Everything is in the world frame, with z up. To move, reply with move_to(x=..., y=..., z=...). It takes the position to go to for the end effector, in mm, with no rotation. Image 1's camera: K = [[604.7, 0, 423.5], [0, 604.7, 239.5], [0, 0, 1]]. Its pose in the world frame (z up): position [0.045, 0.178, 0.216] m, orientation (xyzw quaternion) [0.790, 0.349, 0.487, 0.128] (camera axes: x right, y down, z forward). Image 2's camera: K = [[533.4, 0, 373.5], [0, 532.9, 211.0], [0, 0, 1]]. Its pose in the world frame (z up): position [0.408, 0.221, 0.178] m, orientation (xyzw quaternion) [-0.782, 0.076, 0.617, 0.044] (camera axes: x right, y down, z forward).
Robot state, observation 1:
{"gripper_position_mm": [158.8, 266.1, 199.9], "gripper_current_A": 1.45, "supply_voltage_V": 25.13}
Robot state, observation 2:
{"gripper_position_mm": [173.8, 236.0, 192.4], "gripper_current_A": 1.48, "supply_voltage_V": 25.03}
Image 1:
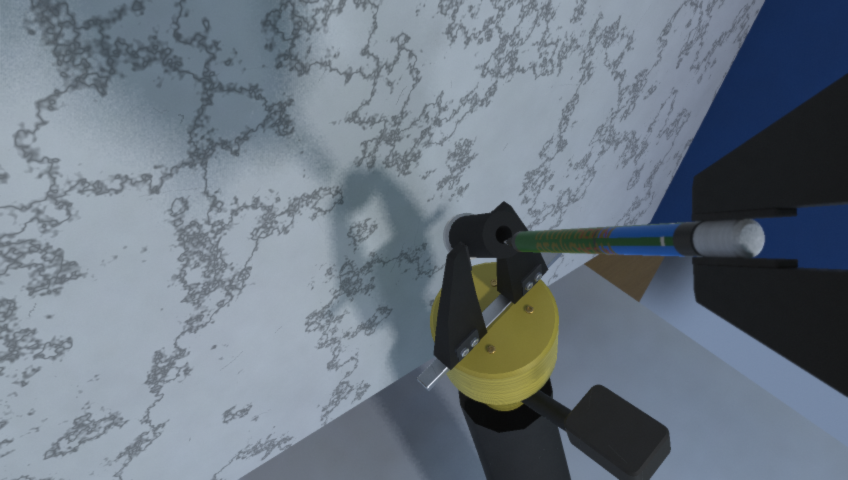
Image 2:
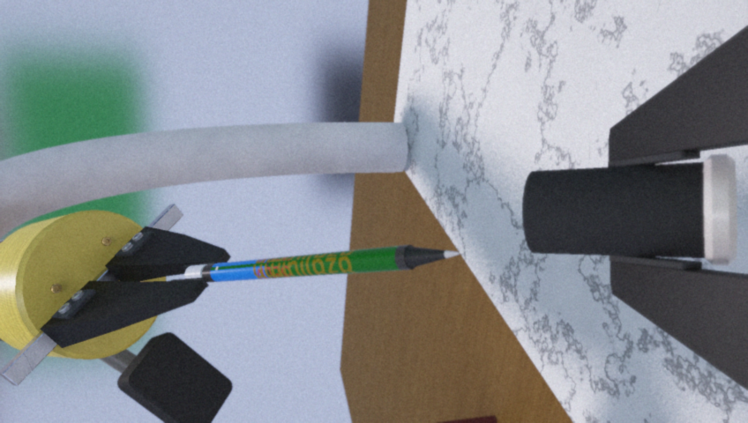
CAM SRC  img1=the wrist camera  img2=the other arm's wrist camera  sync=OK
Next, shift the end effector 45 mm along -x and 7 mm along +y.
move_to(x=128.8, y=243.0, z=192.4)

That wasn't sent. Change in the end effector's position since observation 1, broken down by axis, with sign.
[15.0, -30.1, -7.5]

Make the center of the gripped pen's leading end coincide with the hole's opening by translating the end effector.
move_to(x=195.8, y=243.9, z=179.8)
